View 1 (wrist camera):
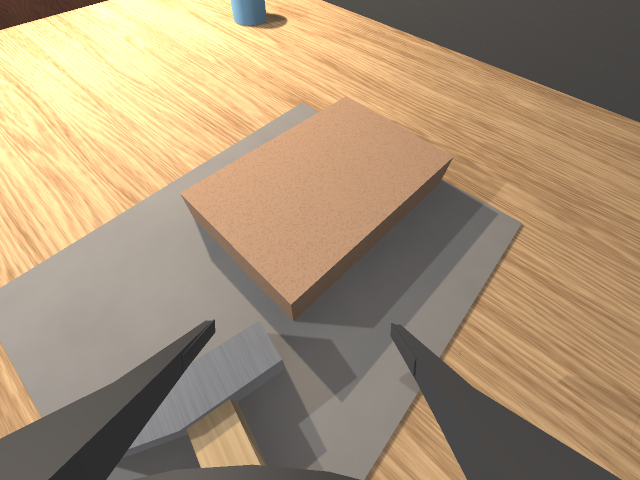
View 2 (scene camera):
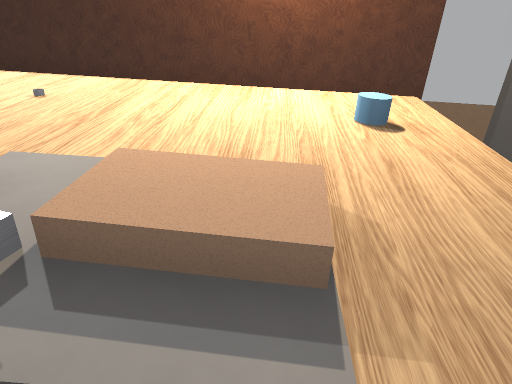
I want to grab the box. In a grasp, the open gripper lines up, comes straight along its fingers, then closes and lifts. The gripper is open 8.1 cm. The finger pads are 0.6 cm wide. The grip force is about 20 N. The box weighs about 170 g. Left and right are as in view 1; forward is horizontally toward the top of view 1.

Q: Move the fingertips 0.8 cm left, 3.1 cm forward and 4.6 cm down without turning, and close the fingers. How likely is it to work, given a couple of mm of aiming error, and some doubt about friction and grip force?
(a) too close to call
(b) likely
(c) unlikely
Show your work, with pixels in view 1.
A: Open fingertips: (231, 299) and (356, 302)
Their height above the table: 1.4 cm
Way in: clear.
The fingers overlap it by 1.7 cm from their tips.
They only catch its edge, so the first finger pushes it aside.
Answer: c

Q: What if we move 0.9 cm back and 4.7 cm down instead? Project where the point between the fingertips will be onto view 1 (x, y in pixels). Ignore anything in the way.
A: (304, 366)

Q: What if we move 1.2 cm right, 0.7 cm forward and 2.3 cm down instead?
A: (327, 327)

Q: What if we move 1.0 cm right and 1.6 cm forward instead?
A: (325, 296)

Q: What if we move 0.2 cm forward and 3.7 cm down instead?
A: (304, 343)
